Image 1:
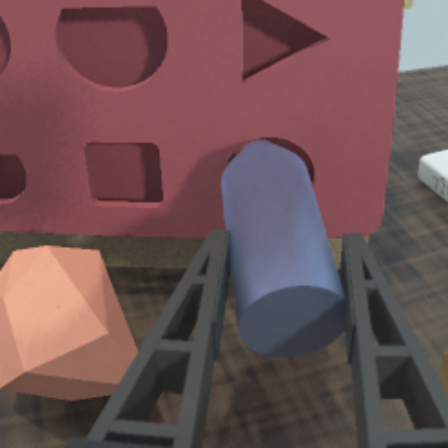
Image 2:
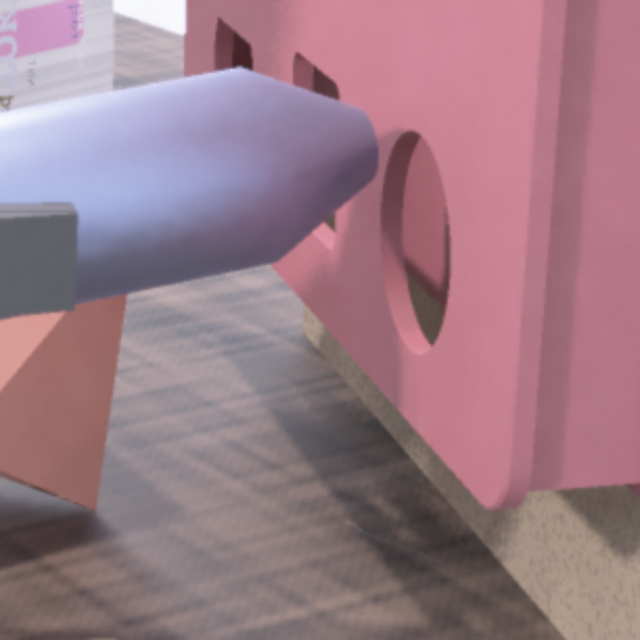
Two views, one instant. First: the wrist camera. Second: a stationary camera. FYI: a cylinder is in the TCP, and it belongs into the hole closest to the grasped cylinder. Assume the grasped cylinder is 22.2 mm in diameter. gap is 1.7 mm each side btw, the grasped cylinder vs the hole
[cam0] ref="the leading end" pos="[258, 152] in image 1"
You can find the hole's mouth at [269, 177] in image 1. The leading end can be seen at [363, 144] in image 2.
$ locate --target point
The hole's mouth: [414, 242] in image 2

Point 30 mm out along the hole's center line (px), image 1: [270, 240]
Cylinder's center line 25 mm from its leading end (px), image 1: [271, 212]
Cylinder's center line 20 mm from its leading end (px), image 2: [198, 177]
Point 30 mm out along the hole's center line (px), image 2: [158, 259]
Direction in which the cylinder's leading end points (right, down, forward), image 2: [0.94, -0.22, 0.24]
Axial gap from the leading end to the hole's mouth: 5.6 mm
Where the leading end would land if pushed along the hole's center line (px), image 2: [410, 142]
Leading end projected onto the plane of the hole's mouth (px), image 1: [259, 142]

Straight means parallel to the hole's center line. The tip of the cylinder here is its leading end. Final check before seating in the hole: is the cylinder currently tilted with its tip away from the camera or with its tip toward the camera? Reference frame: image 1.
It is tilted with its tip 6° toward the camera.

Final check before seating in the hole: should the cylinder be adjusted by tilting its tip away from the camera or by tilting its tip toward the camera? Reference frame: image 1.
It should be adjusted by tilting its tip 6° away from the camera.

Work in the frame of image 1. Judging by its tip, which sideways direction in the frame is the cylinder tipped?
Left

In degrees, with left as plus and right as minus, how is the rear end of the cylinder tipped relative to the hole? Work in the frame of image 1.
-7°

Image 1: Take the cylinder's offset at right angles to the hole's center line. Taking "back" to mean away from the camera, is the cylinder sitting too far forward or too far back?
too far forward

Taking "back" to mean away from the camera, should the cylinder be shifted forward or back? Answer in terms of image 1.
back

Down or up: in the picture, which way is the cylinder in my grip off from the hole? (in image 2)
up

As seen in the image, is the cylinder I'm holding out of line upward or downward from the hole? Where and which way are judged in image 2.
upward
